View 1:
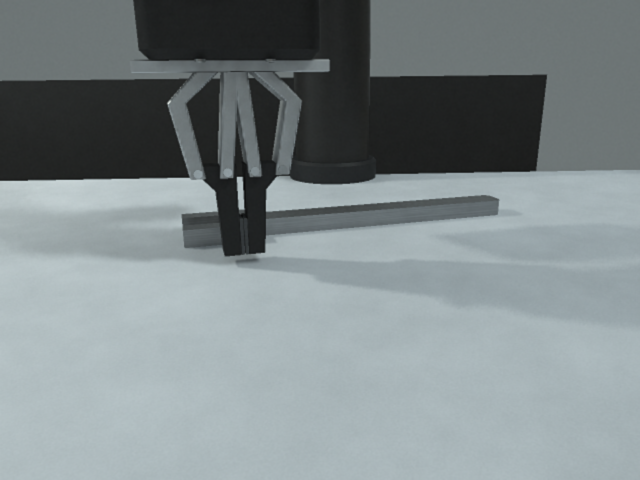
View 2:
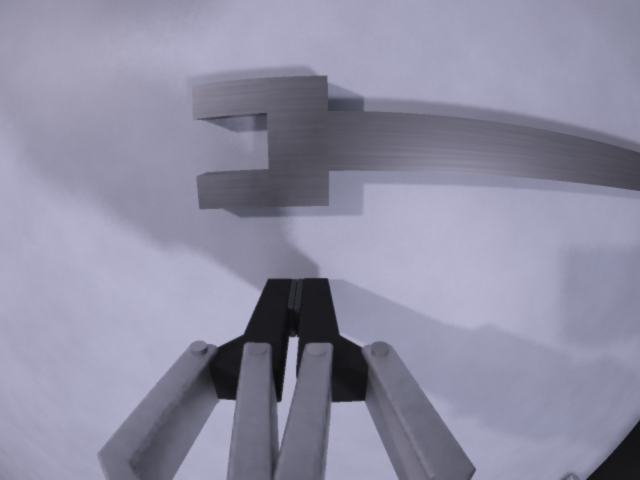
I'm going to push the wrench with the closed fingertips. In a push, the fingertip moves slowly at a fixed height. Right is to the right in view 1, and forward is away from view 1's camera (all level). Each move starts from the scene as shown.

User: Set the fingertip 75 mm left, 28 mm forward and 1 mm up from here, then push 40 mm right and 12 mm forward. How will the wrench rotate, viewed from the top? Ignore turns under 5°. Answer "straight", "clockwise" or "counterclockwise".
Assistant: straight

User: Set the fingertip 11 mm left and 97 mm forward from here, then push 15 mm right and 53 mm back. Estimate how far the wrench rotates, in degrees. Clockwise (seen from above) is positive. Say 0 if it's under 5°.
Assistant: -17

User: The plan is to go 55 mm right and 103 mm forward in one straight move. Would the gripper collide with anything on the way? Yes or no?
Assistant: Yes

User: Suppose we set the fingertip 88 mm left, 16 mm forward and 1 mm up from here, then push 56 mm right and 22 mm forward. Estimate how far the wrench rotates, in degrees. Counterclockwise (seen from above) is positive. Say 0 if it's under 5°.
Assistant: 0

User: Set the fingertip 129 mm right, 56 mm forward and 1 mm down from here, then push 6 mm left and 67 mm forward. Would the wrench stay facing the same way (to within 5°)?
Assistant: No.

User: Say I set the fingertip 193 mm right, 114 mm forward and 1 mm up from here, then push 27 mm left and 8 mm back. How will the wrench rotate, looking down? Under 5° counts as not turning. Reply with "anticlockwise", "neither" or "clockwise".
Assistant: neither

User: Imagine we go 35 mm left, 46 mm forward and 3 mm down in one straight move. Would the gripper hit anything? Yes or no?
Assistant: Yes

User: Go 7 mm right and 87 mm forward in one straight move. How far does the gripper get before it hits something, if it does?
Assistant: About 31 mm
